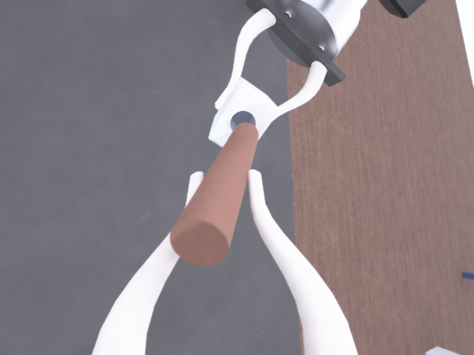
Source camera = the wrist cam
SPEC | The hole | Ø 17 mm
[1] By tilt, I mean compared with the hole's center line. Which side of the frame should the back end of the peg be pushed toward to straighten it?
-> Right
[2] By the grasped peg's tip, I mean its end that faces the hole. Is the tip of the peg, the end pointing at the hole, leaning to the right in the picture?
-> Yes
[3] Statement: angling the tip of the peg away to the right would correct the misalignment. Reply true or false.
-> false
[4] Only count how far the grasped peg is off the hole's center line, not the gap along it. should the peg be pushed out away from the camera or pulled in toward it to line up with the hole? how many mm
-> pulled in toward the camera, 5 mm
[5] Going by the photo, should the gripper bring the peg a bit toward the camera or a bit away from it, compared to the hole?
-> A bit toward the camera, 5 mm.
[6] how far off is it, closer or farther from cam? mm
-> farther, 5 mm
